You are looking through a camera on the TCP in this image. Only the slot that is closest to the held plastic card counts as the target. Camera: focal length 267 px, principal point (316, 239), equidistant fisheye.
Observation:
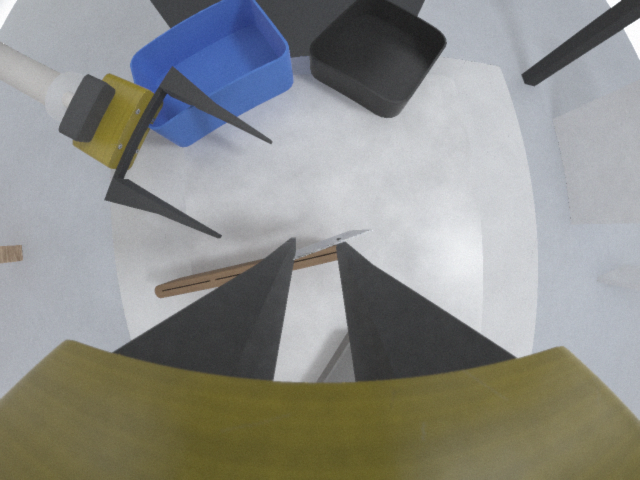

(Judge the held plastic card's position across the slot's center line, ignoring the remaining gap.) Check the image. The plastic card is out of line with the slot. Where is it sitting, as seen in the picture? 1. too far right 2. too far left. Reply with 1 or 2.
1

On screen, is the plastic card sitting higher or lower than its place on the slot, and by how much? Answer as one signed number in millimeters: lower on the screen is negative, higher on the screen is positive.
+13.2 mm

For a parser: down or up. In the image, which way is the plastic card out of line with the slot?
up

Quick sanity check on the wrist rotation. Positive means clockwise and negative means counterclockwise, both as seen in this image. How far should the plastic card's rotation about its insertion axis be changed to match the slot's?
7.1°

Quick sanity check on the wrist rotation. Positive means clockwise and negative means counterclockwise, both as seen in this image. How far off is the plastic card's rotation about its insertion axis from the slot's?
-7.1°

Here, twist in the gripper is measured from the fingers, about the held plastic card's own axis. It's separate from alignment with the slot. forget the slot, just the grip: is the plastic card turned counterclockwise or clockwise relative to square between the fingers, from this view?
counterclockwise

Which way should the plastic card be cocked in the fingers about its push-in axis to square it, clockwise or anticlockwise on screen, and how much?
clockwise, 21.1°

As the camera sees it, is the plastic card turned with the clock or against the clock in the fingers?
against
